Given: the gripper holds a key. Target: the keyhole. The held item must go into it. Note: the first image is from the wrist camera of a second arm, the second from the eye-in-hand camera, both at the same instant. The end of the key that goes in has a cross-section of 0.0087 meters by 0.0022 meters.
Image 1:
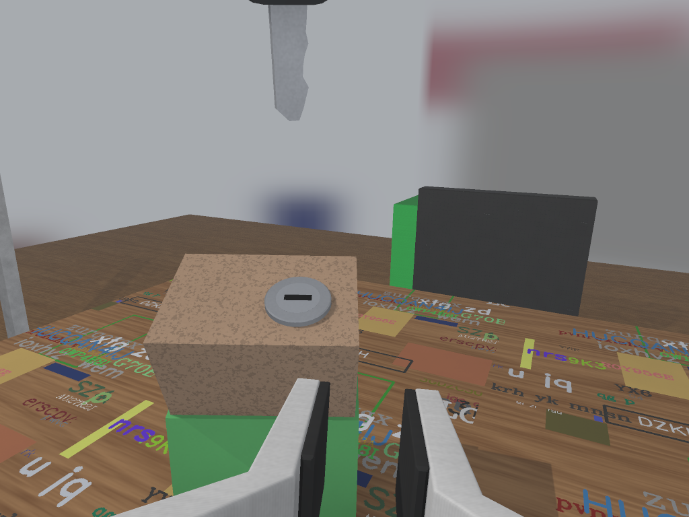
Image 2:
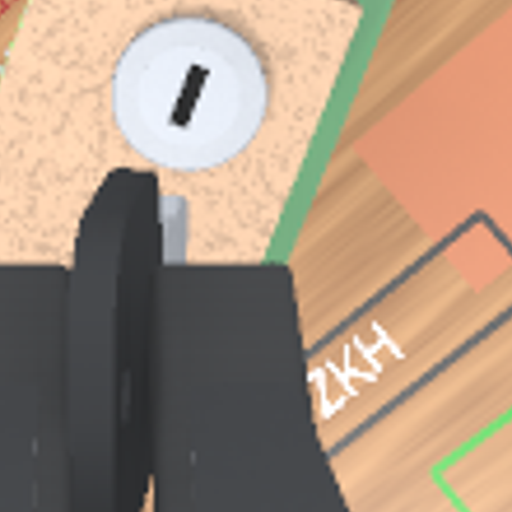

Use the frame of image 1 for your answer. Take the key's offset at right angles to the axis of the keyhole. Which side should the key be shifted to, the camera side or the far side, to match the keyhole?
The camera side, 2 mm.
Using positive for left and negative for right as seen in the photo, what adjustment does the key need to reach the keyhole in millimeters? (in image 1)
+2 mm
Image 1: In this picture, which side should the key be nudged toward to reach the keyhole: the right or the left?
It should be nudged toward the left.
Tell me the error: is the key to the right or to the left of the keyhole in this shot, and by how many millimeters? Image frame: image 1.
To the right, 2 millimeters
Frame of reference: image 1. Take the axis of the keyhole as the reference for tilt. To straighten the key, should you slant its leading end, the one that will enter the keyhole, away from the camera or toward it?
away
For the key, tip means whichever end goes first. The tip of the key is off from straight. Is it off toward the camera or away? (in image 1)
toward
